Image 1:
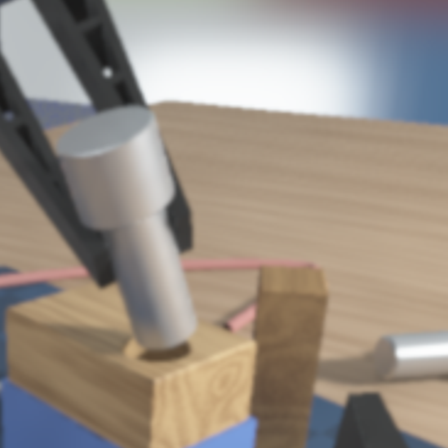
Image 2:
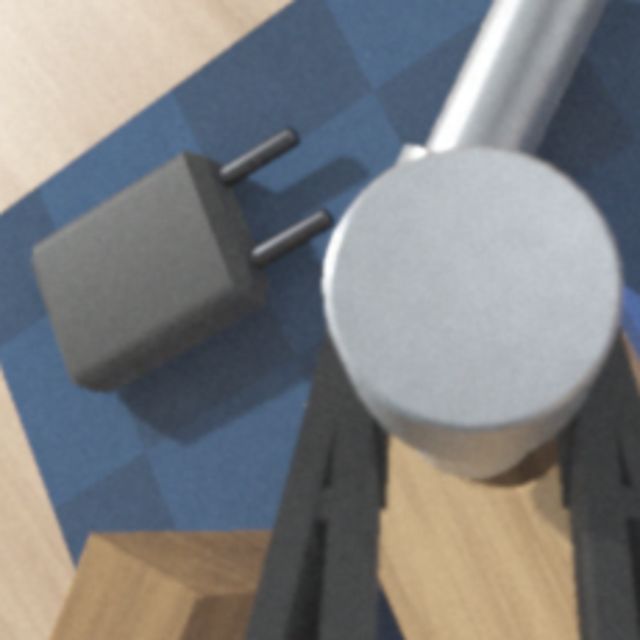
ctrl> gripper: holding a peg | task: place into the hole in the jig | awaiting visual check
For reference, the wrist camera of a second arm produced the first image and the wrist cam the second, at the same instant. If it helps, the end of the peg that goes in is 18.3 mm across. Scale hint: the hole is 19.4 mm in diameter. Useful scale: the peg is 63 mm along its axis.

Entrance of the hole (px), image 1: x=156, y=347
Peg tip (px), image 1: x=166, y=333
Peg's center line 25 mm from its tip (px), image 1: x=143, y=259
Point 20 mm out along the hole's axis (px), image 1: x=159, y=282
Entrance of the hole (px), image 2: x=502, y=415
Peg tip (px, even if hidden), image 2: x=471, y=410
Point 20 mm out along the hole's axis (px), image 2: x=449, y=403
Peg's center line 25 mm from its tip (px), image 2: x=472, y=372
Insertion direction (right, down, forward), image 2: [0.40, 0.16, 0.90]
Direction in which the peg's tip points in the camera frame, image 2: [0.06, 0.26, 0.96]
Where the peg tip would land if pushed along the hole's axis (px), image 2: x=482, y=412
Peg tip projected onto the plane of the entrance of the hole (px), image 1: x=165, y=346
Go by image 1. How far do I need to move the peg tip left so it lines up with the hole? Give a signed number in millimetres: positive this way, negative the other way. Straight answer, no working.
2.7
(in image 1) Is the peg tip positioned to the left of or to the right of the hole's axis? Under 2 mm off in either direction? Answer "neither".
Right
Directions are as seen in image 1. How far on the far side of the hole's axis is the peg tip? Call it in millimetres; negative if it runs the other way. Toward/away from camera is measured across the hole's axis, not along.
0.5
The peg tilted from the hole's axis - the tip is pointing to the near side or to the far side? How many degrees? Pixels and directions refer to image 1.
Far side, 12 deg
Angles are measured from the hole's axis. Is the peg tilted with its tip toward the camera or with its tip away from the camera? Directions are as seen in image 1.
It's tilted 12° with its tip away from the camera.
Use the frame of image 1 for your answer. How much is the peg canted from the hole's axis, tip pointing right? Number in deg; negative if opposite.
17
